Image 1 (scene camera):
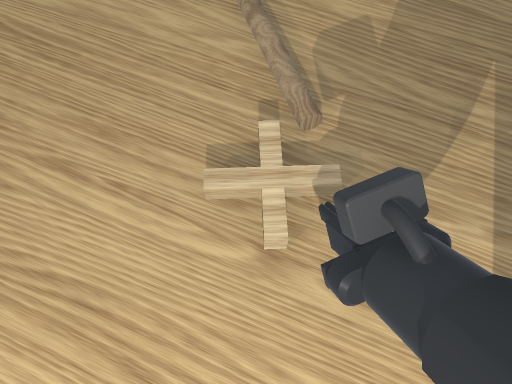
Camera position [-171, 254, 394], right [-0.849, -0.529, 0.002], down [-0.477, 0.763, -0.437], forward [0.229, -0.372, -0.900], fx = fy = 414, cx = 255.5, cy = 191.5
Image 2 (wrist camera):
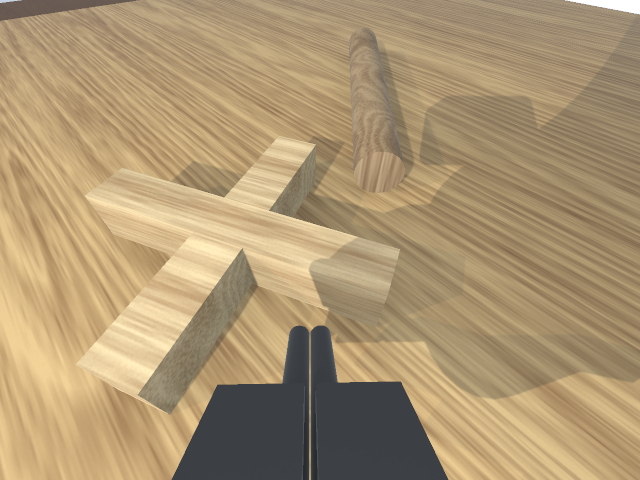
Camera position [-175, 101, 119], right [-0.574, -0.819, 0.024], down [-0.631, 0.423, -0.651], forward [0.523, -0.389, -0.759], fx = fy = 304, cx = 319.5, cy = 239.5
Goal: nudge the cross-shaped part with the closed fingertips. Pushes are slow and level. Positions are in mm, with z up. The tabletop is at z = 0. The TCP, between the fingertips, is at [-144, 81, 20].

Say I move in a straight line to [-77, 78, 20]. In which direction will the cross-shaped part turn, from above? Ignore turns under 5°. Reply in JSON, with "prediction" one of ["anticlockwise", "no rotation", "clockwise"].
{"prediction": "no rotation"}
